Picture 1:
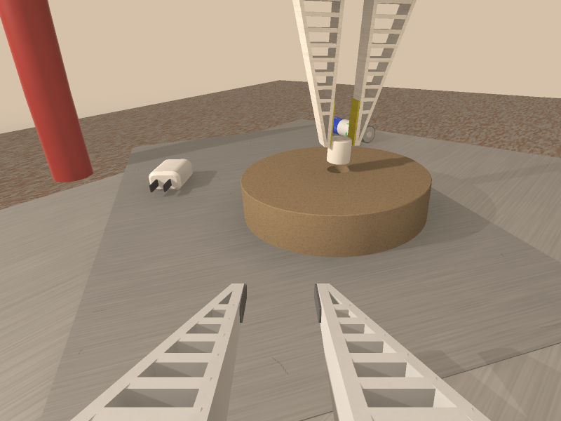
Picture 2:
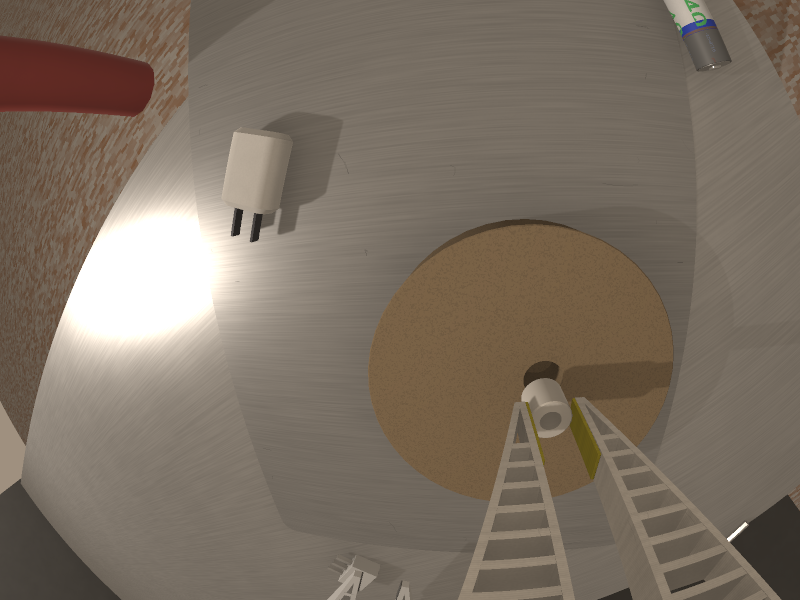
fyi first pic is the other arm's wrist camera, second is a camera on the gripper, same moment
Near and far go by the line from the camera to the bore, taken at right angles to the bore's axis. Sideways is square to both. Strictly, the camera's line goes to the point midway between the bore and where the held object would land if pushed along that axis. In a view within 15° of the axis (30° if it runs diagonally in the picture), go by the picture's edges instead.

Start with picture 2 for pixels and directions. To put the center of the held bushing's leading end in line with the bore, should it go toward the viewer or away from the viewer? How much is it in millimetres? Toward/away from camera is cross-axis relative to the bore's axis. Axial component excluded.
2.6 mm toward
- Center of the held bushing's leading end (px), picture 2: x=541, y=396
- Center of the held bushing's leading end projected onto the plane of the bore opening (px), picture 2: x=539, y=386
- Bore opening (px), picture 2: x=543, y=379
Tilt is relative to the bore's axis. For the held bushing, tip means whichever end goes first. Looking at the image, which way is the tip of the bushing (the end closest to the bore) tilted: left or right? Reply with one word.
left
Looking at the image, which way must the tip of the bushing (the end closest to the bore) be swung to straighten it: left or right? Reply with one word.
right
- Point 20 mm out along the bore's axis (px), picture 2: x=550, y=404
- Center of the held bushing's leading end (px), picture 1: x=338, y=160
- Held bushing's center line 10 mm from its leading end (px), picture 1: x=339, y=148
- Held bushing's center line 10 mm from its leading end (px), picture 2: x=546, y=410
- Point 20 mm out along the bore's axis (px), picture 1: x=338, y=144
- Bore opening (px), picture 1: x=338, y=169
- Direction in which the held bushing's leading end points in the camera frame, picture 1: [-0.03, 0.88, 0.47]
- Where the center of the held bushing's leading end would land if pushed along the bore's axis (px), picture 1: x=337, y=170
